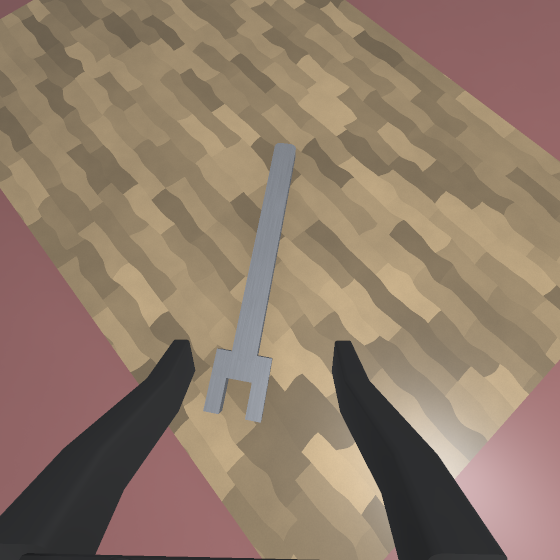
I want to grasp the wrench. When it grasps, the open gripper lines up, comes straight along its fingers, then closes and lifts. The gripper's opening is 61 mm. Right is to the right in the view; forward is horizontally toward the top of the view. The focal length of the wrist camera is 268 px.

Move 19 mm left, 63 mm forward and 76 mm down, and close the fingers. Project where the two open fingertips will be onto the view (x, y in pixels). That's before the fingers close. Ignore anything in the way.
[207, 266] and [286, 266]

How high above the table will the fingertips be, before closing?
13 mm

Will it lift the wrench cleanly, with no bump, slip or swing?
Yes

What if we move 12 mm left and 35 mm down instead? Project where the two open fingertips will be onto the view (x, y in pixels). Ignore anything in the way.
[192, 353] and [300, 354]

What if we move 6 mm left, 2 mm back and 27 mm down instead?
[198, 358] and [313, 358]

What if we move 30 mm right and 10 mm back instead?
[260, 379] and [404, 380]

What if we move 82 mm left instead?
[7, 356] and [143, 357]
